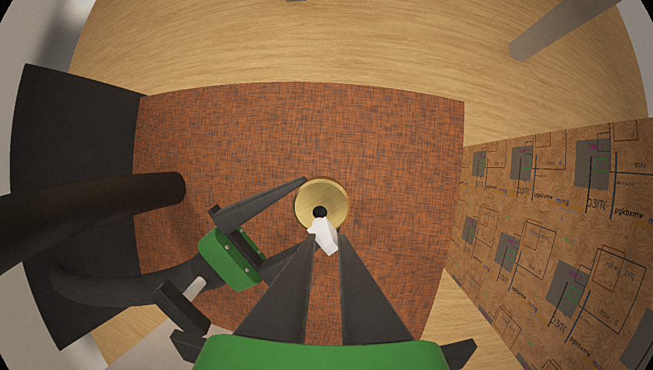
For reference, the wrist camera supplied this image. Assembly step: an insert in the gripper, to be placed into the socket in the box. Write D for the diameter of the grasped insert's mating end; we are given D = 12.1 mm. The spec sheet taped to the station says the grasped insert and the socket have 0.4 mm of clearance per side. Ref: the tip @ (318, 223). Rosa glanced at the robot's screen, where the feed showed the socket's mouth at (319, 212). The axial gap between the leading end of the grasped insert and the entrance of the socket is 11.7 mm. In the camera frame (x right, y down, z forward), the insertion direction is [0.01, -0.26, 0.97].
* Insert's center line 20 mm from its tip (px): (324, 235)
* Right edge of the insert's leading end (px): (325, 223)
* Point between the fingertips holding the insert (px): (326, 239)
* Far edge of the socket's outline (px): (319, 219)
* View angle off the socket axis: 21.3°
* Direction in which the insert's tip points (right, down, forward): [-0.26, -0.34, 0.90]
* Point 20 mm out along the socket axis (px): (318, 221)
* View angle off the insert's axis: 32.1°
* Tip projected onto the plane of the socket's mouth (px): (319, 218)
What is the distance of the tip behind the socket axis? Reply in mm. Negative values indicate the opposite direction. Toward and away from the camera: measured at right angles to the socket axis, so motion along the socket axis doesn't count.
6
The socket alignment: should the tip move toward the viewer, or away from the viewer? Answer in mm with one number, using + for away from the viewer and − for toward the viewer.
-6
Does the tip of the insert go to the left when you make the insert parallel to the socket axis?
No
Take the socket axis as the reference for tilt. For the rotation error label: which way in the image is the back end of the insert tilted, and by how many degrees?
Right, 16.6°
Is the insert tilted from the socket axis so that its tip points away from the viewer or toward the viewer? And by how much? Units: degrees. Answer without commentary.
3.9° toward
